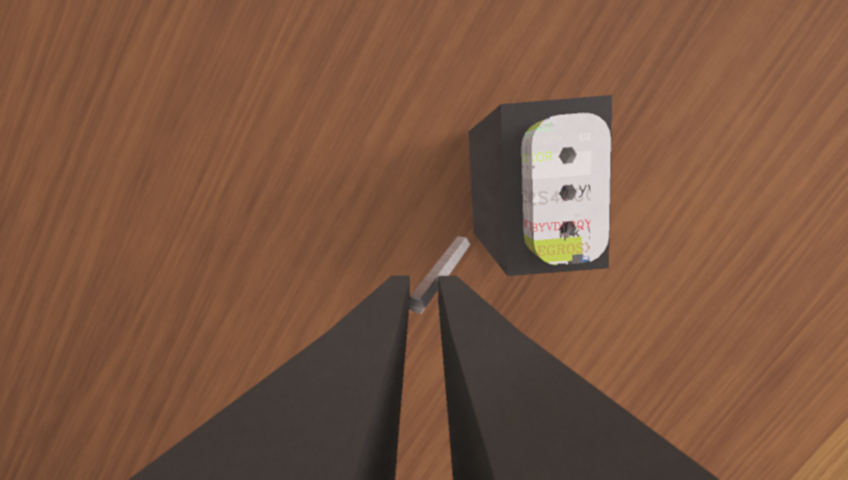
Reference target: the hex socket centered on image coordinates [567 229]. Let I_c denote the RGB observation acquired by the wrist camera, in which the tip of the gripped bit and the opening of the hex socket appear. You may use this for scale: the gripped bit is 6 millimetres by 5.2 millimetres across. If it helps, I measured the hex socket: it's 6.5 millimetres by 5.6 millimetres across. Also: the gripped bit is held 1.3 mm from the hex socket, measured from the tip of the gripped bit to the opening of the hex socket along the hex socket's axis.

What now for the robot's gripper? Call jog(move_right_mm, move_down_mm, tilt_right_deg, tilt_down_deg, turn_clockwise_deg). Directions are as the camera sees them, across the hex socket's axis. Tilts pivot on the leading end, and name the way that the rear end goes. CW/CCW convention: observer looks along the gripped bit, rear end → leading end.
jog(38.3, -4.9, 24, -15, -5)
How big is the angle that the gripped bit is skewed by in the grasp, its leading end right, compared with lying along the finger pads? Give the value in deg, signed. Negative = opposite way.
+24
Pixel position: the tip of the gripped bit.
(462, 243)
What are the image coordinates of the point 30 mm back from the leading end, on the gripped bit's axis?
(429, 286)
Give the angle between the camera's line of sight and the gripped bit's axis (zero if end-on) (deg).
32°
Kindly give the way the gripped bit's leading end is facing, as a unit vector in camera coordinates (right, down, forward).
[0.40, -0.42, 0.81]
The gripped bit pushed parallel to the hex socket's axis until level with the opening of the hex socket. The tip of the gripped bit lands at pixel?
(461, 242)
